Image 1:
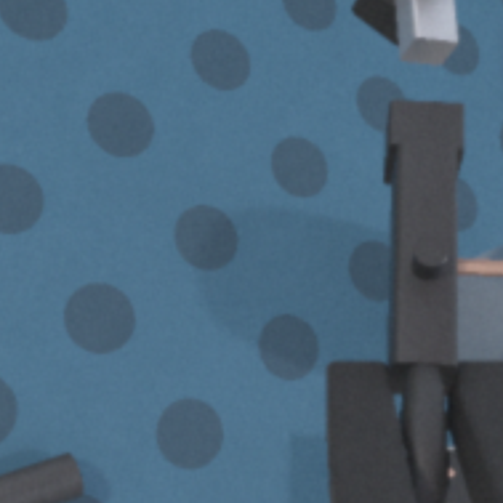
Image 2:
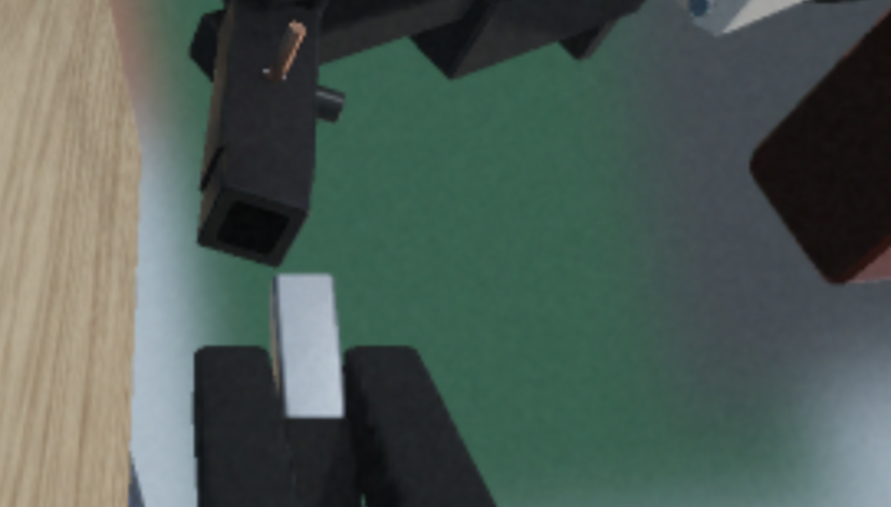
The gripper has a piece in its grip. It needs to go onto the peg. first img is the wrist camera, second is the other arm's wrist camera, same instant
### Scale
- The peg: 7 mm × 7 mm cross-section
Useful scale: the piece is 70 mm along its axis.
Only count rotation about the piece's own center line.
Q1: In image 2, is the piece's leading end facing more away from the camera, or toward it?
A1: toward
